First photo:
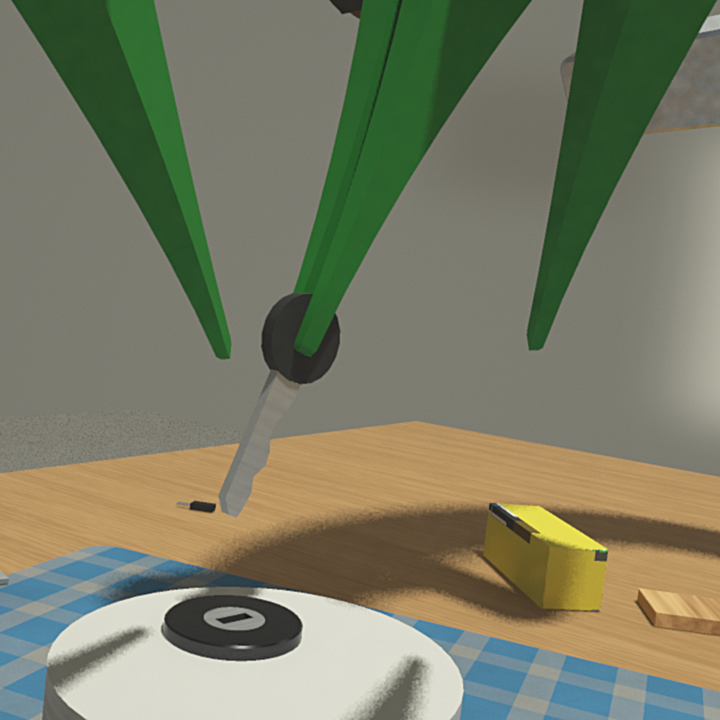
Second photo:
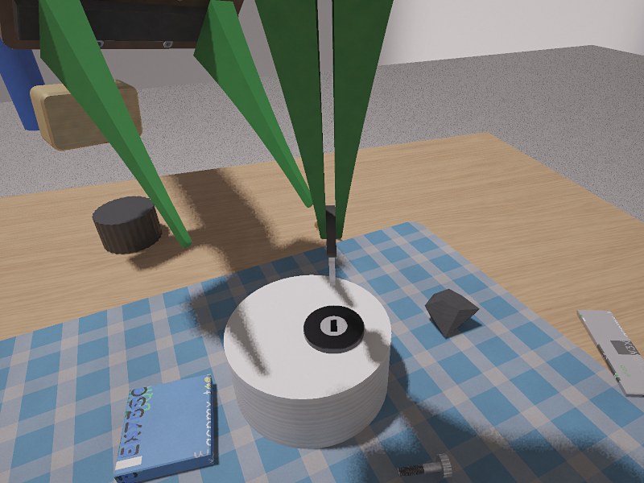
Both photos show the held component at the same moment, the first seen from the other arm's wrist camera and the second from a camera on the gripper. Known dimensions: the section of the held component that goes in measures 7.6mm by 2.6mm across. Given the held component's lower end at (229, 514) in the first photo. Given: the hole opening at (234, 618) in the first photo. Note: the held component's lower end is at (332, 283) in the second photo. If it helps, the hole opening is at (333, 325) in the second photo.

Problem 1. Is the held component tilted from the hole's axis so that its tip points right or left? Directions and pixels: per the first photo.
left
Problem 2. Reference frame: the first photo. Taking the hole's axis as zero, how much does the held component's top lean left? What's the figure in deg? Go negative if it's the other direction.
-17
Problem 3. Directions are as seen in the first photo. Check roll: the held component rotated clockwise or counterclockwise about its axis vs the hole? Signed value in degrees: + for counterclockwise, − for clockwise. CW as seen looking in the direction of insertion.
+1
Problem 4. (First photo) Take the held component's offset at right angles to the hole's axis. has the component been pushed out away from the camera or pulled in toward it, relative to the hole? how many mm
pulled in toward the camera, 3 mm
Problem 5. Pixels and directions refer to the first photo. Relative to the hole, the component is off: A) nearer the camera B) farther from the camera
A
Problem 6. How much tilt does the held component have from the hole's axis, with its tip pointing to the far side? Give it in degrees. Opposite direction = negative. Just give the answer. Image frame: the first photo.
-14
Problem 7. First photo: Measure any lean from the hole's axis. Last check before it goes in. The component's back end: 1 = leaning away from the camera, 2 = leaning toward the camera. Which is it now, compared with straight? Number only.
1
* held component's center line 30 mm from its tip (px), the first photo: (281, 389)
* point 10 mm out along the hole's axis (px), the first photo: (239, 574)
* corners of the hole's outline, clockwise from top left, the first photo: (214, 619), (245, 612), (253, 617), (223, 624)
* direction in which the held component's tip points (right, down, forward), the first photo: [-0.36, 0.91, -0.20]
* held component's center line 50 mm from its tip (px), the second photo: (330, 220)
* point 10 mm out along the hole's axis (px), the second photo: (333, 311)
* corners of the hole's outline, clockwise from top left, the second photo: (330, 319), (336, 319), (337, 331), (330, 331)
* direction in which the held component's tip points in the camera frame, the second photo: [0.03, 0.56, 0.82]
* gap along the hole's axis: 24 mm
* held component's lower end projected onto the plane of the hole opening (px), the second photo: (333, 319)
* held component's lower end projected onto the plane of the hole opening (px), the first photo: (218, 622)
